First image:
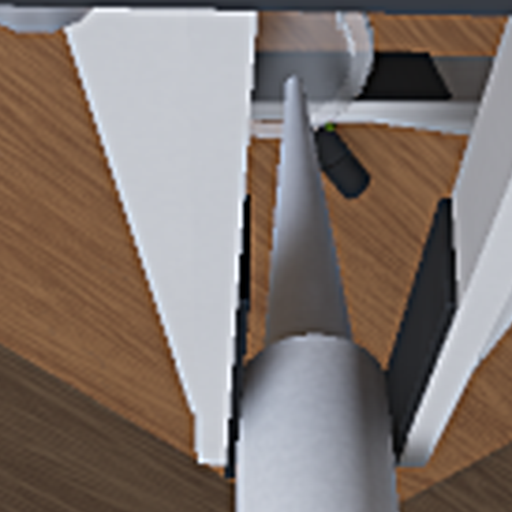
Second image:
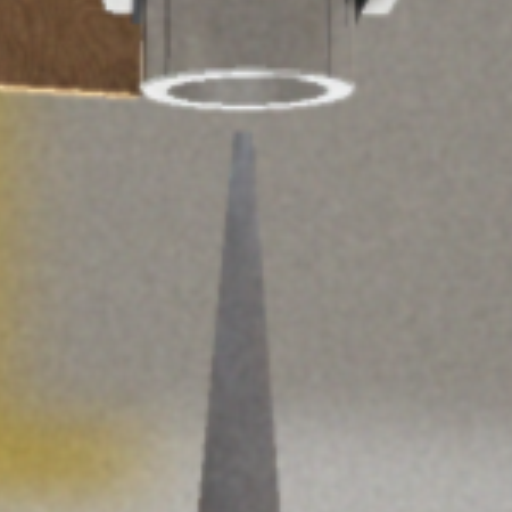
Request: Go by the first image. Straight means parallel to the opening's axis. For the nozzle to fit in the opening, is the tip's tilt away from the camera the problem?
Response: Yes

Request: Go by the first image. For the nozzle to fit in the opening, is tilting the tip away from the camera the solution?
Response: No

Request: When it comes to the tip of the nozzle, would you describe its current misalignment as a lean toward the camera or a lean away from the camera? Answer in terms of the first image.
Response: Away

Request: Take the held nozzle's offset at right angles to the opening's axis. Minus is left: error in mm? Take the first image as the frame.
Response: 0.8 mm

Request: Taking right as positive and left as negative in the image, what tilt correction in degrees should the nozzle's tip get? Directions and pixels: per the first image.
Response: -6.2°

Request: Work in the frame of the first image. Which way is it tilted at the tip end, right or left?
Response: right

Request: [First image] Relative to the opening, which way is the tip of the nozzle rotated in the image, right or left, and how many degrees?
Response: Right, 6.2 degrees
